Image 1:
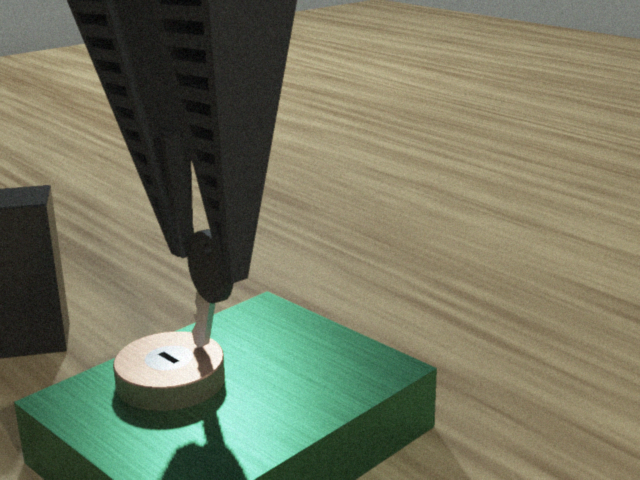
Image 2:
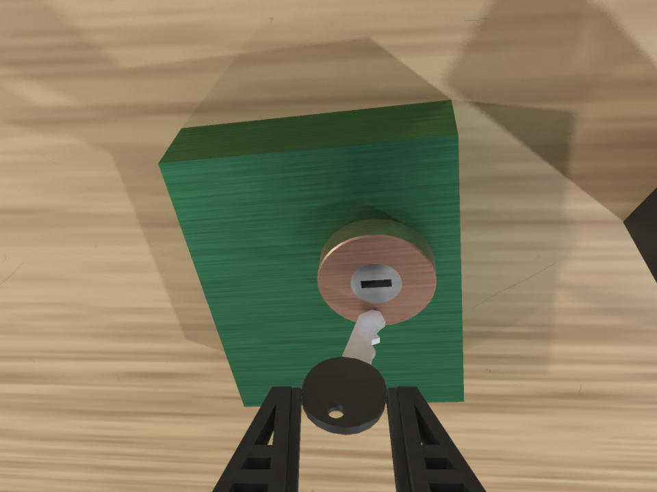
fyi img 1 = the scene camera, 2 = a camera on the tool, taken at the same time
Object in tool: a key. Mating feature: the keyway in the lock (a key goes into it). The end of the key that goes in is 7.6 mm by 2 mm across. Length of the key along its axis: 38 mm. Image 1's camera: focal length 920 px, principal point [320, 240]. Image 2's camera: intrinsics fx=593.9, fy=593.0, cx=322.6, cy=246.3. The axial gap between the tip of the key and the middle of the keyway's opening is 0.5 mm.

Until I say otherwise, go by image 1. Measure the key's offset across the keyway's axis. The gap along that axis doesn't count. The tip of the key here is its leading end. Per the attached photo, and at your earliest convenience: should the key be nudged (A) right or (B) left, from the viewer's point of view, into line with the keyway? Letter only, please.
B
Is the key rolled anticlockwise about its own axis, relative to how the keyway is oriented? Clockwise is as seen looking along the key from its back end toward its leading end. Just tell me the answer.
No
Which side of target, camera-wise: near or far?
Far.
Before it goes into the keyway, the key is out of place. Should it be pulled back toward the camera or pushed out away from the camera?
Pulled back
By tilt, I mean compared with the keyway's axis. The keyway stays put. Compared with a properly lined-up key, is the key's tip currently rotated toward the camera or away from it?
The tip is rotated 11° away from the camera.
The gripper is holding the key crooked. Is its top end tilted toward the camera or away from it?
toward
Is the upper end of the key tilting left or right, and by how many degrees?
Right, 9 degrees
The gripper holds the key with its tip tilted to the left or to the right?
The tip is tilted to the left.
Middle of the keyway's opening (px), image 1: [168, 357]
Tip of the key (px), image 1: [198, 344]
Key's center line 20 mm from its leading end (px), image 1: [206, 289]
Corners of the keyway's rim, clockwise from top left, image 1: [156, 354], [163, 351], [181, 361], [173, 364]
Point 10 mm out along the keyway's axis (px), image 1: [165, 326]
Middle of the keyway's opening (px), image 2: [376, 283]
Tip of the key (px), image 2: [375, 313]
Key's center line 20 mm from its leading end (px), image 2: [354, 368]
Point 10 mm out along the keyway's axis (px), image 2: [375, 309]
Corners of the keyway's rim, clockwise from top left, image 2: [360, 280], [391, 279], [392, 286], [361, 288]
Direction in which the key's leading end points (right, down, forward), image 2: [0.33, -0.61, 0.72]
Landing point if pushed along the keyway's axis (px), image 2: [375, 311]
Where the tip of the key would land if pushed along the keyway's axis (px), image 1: [198, 346]
